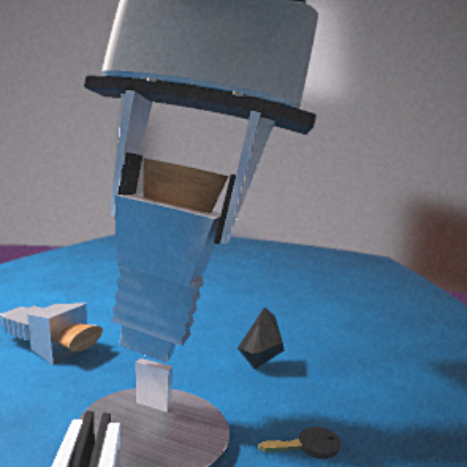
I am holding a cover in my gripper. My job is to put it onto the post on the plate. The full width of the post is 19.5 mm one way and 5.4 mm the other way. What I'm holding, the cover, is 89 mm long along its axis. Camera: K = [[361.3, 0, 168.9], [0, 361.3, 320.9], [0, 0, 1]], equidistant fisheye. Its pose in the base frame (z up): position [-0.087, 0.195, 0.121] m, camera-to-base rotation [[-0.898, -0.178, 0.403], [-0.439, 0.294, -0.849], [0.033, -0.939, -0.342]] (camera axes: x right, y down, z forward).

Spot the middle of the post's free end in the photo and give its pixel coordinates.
(154, 364)
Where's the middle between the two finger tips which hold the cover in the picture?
(169, 228)
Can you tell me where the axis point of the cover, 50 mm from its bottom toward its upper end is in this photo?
(166, 252)
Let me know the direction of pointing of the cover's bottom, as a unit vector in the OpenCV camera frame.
[-0.20, 0.89, 0.41]
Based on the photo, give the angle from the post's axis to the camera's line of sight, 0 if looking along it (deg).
63.1°
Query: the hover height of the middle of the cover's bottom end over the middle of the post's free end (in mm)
11.7 mm
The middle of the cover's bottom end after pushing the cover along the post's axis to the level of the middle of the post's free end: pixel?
(146, 370)
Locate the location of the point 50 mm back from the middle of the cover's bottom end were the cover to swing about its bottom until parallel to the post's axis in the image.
(147, 249)
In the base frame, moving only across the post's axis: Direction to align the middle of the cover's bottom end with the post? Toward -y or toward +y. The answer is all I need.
-y
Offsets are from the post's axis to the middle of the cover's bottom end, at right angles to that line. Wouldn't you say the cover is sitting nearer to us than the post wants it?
Yes
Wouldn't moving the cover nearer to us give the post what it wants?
No
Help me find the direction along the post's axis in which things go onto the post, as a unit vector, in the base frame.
[0.00, 0.00, -1.00]
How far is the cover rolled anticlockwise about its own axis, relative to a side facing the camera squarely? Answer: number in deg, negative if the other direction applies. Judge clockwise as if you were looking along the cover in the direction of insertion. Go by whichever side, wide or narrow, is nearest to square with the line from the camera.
-16.6
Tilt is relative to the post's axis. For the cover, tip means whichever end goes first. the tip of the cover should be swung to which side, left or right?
right
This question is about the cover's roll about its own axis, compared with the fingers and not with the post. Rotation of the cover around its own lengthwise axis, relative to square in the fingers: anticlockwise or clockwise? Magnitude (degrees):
Clockwise, 4.4°
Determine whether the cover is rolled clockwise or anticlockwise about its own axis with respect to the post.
Anticlockwise
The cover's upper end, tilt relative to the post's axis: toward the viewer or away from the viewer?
Toward
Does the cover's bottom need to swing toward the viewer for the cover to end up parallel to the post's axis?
Yes
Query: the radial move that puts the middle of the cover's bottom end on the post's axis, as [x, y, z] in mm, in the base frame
[-0.3, -7.9, 0.0]
